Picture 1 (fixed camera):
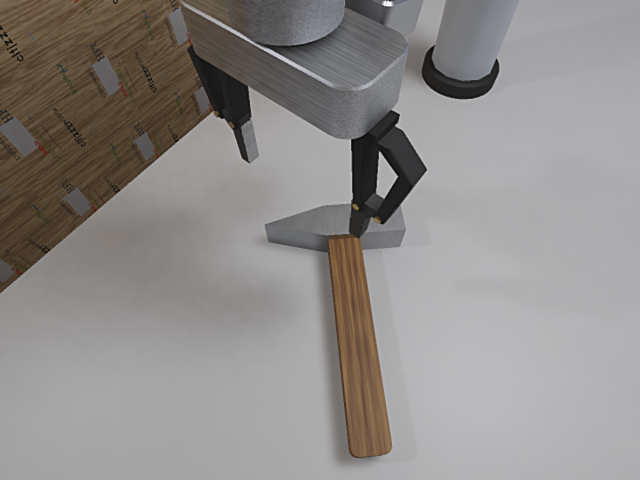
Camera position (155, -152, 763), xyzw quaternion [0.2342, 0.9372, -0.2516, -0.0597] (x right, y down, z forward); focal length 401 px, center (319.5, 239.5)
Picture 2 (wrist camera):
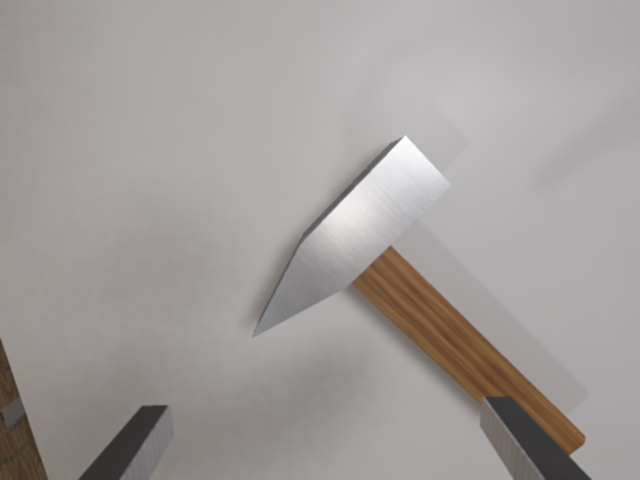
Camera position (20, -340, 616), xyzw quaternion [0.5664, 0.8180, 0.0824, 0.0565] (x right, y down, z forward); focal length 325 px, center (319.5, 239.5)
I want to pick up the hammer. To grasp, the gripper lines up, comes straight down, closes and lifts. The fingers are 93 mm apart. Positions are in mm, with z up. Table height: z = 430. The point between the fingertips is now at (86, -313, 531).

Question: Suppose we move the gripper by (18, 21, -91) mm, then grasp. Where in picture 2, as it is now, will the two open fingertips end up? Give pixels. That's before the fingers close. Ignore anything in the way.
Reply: (266, 340) and (424, 336)

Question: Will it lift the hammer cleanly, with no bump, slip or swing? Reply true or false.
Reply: false

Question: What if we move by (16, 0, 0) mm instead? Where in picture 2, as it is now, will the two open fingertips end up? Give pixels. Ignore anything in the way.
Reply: (159, 460) and (458, 453)

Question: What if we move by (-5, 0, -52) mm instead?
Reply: (226, 326) and (430, 321)

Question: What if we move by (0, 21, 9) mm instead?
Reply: (230, 466) and (563, 458)

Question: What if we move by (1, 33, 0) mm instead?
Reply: (275, 454) and (575, 447)

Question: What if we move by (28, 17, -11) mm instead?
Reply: (212, 475) and (475, 469)

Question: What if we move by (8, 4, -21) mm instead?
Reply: (202, 398) and (453, 391)
